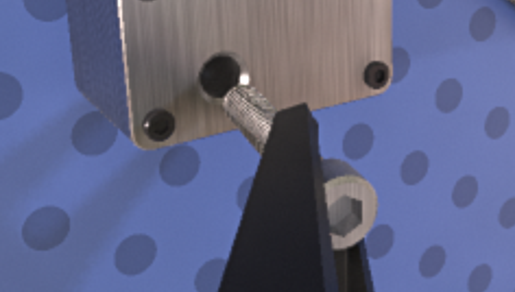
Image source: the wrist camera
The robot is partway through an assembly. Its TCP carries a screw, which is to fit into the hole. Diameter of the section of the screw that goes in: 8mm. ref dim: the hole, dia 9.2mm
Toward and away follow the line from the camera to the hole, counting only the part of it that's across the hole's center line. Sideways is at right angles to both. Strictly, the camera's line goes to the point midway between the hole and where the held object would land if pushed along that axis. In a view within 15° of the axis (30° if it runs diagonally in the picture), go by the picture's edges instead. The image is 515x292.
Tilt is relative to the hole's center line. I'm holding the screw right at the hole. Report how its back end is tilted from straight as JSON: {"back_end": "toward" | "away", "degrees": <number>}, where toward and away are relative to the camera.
{"back_end": "toward", "degrees": 5}

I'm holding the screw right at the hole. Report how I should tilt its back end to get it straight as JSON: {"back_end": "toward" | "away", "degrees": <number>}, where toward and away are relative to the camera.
{"back_end": "away", "degrees": 5}

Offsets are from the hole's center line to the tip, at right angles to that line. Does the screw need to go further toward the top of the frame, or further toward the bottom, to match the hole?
Further toward the top

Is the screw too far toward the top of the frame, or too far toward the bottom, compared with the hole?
Too far toward the bottom

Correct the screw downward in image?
No

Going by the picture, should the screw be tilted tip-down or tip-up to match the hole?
tip-down

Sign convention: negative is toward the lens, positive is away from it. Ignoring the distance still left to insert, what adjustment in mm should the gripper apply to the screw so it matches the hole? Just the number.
-4.9
